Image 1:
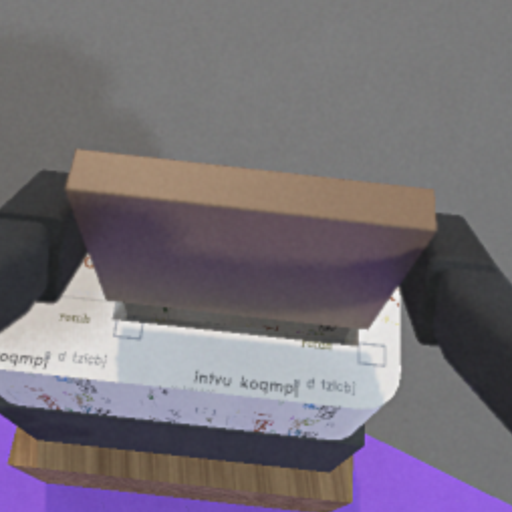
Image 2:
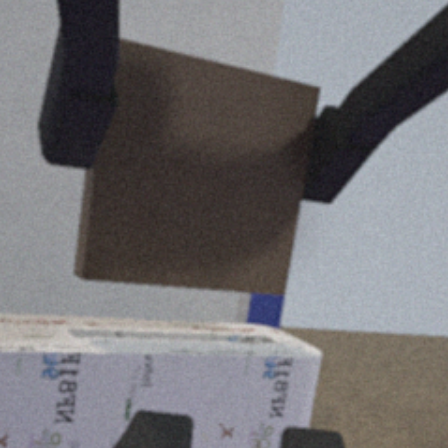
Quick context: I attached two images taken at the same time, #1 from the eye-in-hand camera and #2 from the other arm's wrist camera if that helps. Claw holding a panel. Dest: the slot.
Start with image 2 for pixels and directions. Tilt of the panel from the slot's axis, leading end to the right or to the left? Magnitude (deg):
0°
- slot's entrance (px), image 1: (237, 316)
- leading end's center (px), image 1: (238, 299)
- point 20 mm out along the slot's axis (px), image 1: (240, 288)
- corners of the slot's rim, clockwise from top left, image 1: (118, 287), (359, 314), (358, 346), (111, 319)
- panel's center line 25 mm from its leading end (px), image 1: (244, 255)
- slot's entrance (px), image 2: (178, 336)
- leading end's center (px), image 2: (185, 285)
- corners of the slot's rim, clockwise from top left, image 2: (66, 328), (265, 335), (278, 343), (74, 336)
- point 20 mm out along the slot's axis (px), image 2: (189, 255)
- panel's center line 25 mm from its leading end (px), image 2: (200, 181)
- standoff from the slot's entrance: 1.3 cm
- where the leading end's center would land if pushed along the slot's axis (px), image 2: (178, 336)
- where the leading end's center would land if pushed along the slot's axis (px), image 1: (237, 316)
